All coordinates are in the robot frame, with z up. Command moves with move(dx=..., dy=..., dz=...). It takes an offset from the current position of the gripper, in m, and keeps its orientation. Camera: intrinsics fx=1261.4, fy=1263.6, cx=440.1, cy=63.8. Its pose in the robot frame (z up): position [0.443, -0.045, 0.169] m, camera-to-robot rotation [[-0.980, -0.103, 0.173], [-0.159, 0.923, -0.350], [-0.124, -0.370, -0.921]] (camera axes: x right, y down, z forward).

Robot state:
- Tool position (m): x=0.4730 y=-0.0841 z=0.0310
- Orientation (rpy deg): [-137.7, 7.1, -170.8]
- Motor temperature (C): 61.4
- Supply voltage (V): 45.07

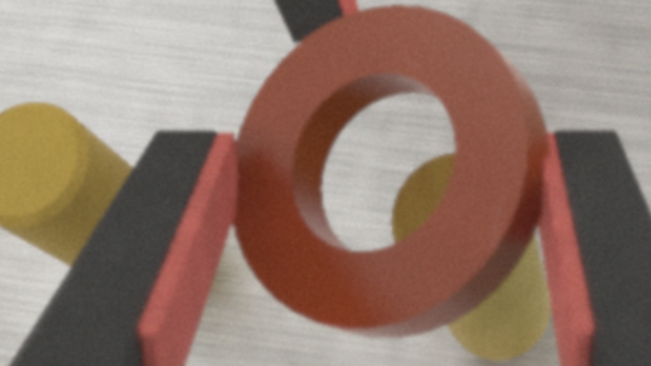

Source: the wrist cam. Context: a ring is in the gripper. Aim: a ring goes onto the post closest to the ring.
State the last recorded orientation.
[-137.7, 7.1, -170.8]

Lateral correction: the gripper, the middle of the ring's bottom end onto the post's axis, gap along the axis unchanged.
move(dx=-0.0062, dy=0.0013, dz=0.0000)
